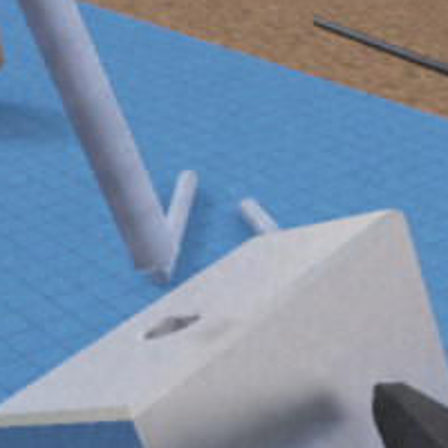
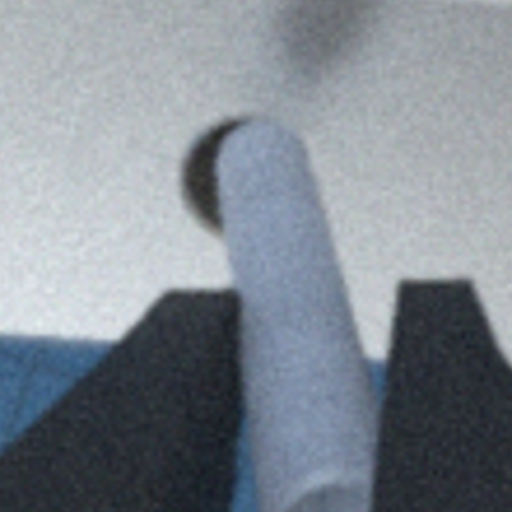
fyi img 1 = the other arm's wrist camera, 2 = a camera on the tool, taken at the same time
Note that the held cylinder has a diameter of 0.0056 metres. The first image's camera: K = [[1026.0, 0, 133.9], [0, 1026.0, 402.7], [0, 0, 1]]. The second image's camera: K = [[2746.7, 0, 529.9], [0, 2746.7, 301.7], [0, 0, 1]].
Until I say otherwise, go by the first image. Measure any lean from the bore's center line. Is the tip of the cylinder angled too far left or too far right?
Too far right
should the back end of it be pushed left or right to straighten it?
right
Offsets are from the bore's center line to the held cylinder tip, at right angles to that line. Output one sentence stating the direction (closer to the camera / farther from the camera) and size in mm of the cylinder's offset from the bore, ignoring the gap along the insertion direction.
The cylinder is 3.4 mm closer to the camera.
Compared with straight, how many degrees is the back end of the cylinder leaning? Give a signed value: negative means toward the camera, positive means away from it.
-7°
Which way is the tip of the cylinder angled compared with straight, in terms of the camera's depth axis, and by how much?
Away from the camera, 7°
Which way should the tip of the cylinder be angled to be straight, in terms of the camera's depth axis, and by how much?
Toward the camera, 7°
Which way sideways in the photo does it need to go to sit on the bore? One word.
left
